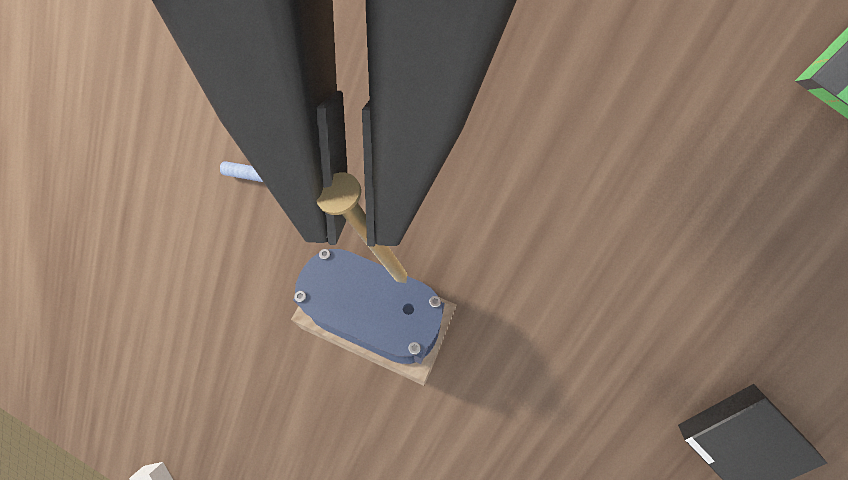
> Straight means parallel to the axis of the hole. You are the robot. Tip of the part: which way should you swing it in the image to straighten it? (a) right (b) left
b
